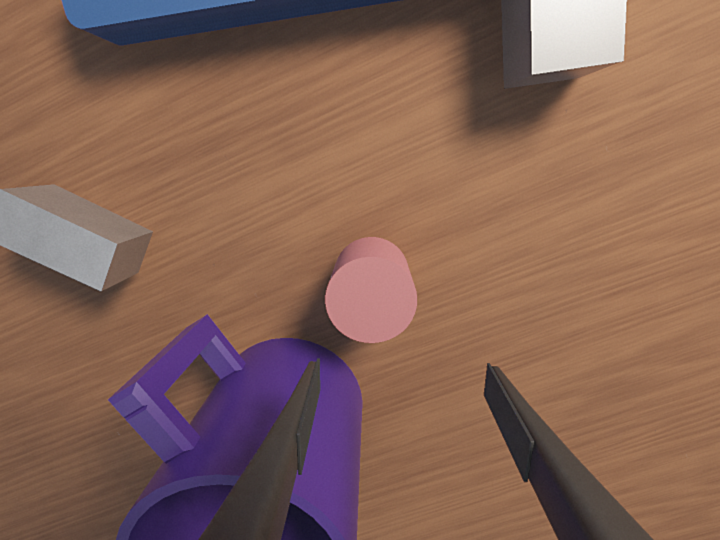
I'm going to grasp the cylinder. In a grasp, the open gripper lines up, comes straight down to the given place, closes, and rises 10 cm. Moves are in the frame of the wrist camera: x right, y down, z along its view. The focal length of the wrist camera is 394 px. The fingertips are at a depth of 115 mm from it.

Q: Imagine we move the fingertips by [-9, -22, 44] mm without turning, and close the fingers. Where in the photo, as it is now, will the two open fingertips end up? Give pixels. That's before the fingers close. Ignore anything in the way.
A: [308, 292] and [427, 294]

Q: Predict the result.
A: It's held firmly, and lifts cleanly.
